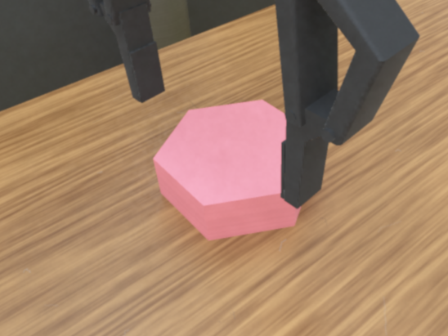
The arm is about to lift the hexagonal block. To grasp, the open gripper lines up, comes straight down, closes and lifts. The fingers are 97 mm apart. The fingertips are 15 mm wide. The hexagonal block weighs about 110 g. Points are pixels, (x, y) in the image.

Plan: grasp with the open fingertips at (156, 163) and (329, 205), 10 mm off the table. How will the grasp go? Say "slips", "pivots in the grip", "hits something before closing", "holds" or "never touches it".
holds
